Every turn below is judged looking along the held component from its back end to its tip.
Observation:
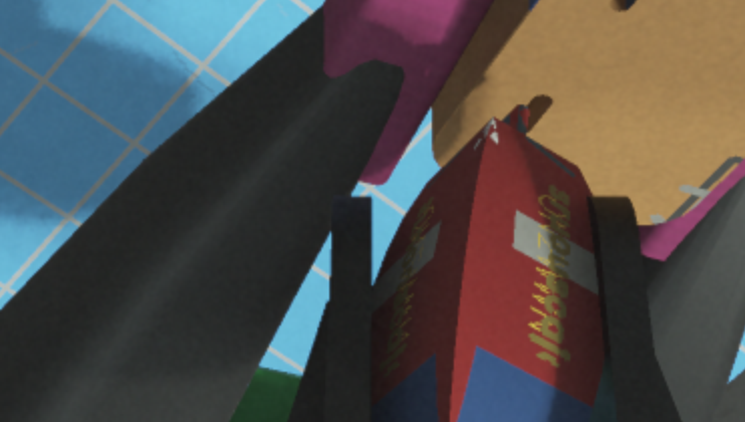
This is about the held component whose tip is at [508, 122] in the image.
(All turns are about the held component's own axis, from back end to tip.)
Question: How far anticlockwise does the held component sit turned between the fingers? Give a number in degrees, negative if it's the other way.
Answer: -33
